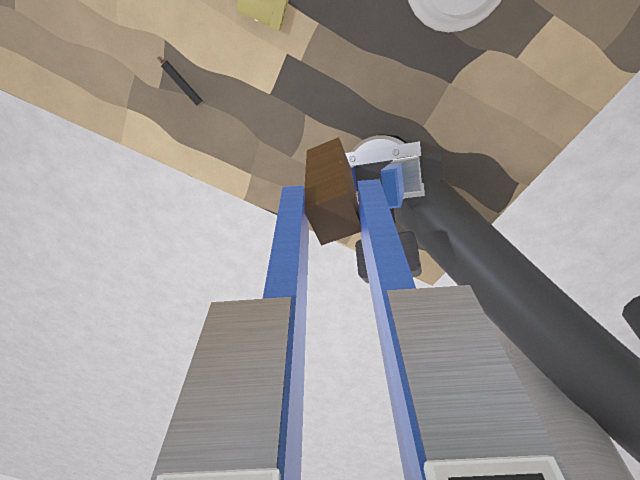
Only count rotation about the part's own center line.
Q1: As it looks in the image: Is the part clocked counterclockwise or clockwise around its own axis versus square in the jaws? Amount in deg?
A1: 18 deg counterclockwise
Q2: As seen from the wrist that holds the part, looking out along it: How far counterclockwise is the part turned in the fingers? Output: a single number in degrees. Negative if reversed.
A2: 18
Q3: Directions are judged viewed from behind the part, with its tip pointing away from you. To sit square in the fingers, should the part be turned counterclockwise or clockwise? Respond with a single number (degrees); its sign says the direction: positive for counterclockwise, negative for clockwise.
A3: -18
